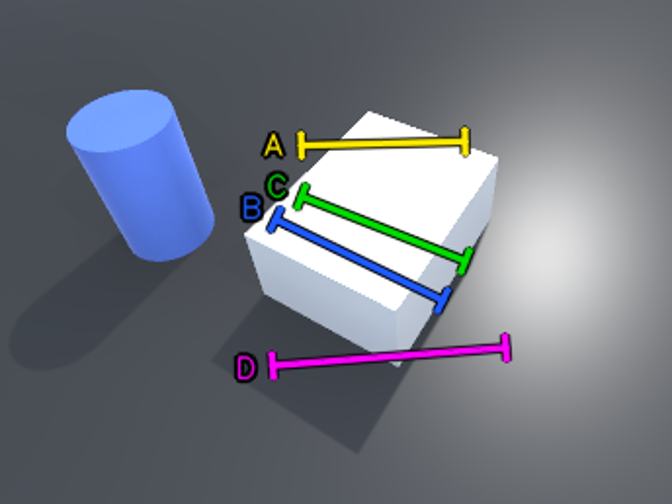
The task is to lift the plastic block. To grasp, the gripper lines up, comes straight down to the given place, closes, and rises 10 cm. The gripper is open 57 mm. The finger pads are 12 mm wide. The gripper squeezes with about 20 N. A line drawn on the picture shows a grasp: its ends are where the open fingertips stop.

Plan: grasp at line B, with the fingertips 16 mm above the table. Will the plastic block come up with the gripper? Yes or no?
Yes
